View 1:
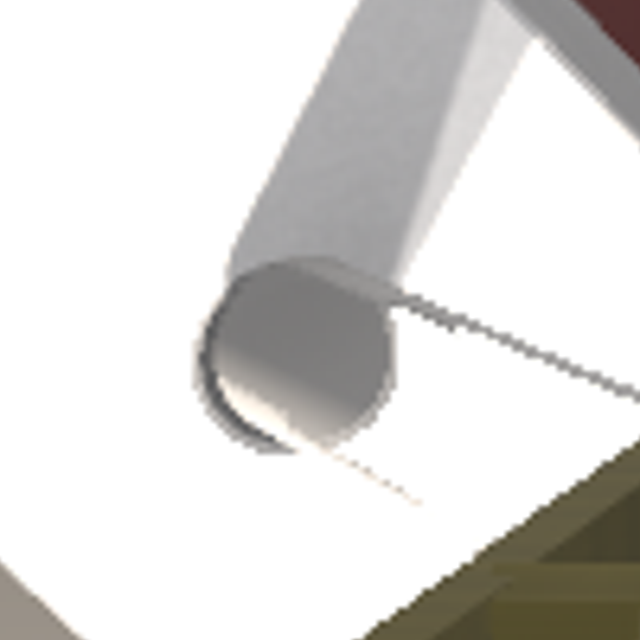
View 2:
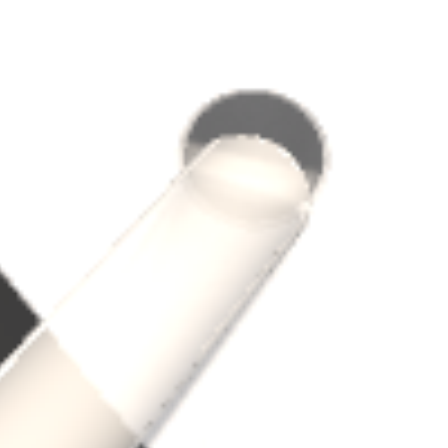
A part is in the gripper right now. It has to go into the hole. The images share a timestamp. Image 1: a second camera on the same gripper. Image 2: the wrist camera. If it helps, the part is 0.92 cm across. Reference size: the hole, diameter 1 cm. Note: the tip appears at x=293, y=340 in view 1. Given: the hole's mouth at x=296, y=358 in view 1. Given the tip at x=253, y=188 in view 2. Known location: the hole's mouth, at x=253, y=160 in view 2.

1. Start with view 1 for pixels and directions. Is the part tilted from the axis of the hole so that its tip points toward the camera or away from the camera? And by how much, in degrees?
away, 6°
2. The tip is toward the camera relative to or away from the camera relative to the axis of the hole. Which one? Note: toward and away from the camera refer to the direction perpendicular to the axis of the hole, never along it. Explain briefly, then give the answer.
View 1: tip at x=293, y=340, hole at x=296, y=358
View 2: tip at x=253, y=188, hole at x=253, y=160
Let g be the gap along the axis, d the offset away from view 1's camera, and s the offset to the right in view 1
s ≈ -0.1 mm
In view 1 it looks -0.9 mm out along the axis: 0.34 g + 0.94 d = -0.9
In view 2 it looks 2.0 mm out along the axis: 0.35 g - 0.94 d + 0.01 s = 2.0
Solving: g = 1.6 mm, d = -1.5 mm
=> toward
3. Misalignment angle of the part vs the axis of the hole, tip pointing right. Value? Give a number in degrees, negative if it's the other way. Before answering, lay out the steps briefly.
Tip at x=293, y=340
30 mm back along its center line: x=542, y=466
If it were straight, that would be at x=314, y=584
The difference has a component of 240.0 px right
At about 23.82 px/mm, that's 240.0 / 23.82 = 10.1 mm
Its rear end leans asin(10.1 / 30) = 20° that way, so its tip points left
=> -20
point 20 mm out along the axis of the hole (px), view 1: x=309, y=509
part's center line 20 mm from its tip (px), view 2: x=144, y=317
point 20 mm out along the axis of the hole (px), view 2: x=250, y=270
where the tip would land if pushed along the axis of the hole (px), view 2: x=254, y=180
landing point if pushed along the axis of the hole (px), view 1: x=292, y=330
